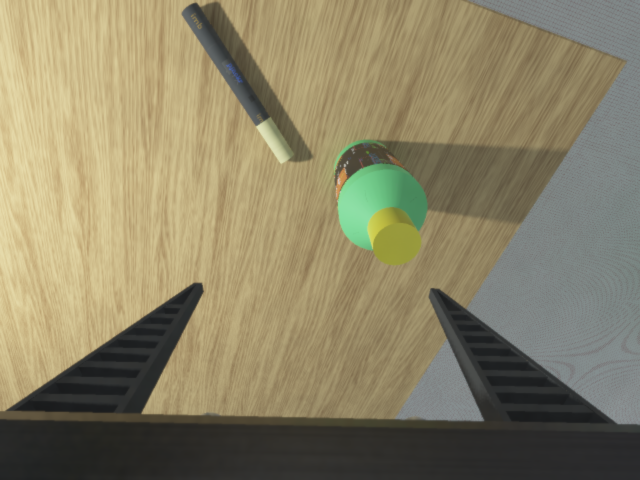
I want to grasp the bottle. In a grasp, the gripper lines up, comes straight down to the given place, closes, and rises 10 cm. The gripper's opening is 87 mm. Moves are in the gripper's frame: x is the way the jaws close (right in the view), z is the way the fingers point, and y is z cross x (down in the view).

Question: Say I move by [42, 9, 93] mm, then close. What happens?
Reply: It's held firmly, and lifts cleanly.

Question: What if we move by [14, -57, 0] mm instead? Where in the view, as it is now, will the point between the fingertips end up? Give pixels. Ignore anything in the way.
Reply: [366, 136]

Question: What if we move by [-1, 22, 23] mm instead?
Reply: [314, 298]
